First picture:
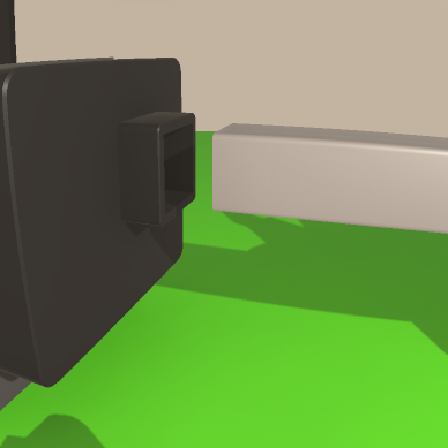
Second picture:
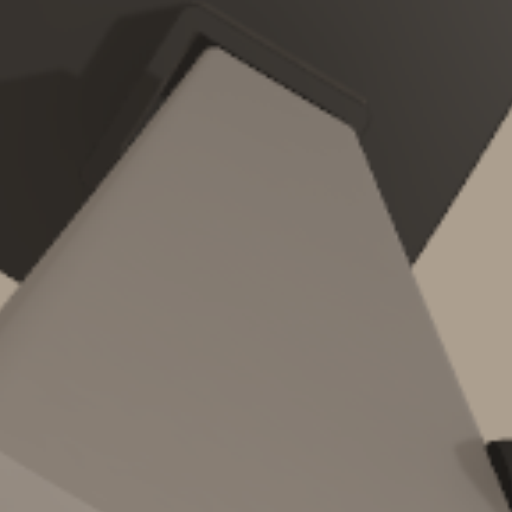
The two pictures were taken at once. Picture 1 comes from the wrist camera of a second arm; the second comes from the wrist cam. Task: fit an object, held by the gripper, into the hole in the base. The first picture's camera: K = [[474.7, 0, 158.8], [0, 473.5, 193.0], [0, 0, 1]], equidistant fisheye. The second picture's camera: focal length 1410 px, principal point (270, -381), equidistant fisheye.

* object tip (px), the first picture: (223, 164)
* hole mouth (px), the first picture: (179, 166)
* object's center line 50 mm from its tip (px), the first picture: (414, 180)
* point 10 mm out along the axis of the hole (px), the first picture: (213, 169)
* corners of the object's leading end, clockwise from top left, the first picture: (212, 133), (233, 122), (233, 190), (212, 211)
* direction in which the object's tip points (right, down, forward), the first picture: [-0.91, -0.09, 0.39]
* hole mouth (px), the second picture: (224, 148)
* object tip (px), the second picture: (238, 161)
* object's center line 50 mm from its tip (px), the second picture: (219, 253)
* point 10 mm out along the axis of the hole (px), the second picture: (220, 159)
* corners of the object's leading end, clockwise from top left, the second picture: (209, 42), (360, 132), (267, 277), (117, 187)
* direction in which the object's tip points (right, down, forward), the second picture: [0.01, 0.23, 0.97]
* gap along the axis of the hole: 13.2 mm
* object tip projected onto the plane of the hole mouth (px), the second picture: (242, 146)
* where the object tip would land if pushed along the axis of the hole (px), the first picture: (177, 161)

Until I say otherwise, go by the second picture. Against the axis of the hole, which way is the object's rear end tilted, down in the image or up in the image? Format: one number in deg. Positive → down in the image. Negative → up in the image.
0

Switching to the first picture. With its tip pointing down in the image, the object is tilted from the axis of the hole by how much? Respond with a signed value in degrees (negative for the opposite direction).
1

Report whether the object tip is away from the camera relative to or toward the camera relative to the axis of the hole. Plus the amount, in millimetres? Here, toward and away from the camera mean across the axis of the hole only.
toward, 1.8 mm
